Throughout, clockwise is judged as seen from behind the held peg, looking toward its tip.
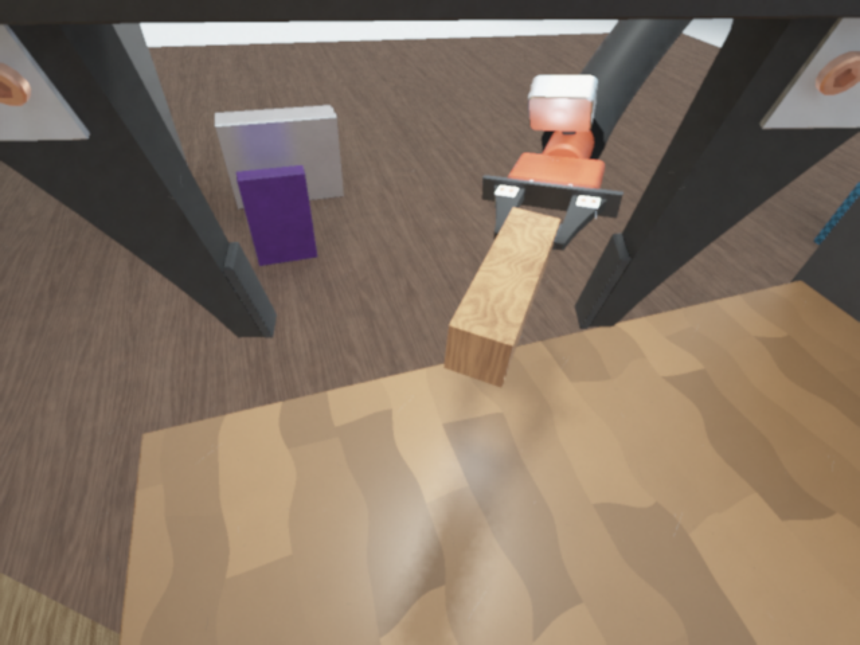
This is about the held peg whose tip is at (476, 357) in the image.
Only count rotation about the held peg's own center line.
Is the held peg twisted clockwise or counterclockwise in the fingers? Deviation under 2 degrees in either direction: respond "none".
Counterclockwise
